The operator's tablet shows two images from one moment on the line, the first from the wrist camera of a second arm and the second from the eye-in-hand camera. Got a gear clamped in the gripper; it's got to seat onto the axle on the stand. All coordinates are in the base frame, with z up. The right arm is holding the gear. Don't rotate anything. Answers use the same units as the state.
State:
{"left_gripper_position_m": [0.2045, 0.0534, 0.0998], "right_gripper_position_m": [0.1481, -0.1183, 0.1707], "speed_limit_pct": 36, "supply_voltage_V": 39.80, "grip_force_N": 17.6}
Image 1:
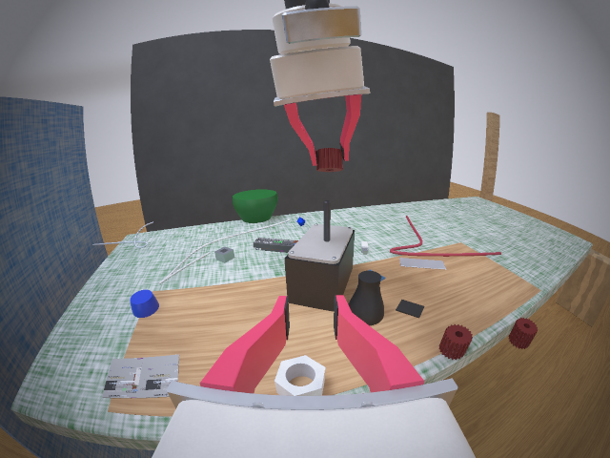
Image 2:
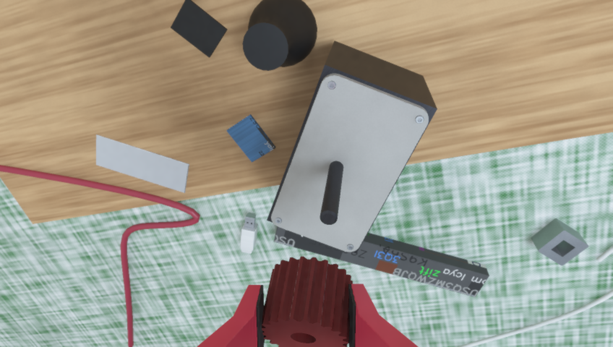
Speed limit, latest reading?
36%
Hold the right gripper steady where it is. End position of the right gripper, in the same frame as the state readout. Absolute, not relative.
[0.1481, -0.1183, 0.1707]
